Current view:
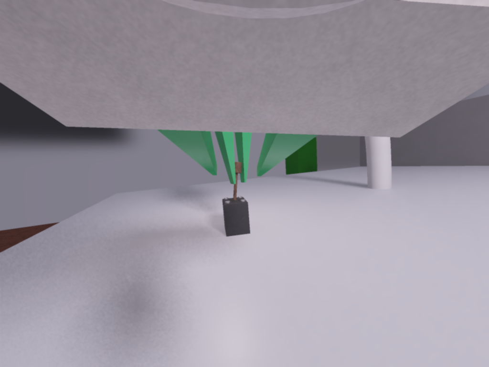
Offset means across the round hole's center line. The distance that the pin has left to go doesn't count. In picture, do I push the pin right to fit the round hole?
Yes
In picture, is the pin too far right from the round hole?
No
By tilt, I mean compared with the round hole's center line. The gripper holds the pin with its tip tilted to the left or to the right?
The tip is tilted to the left.
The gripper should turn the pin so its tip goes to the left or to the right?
So the tip goes to the right.
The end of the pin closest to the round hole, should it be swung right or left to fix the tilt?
It should be swung right.
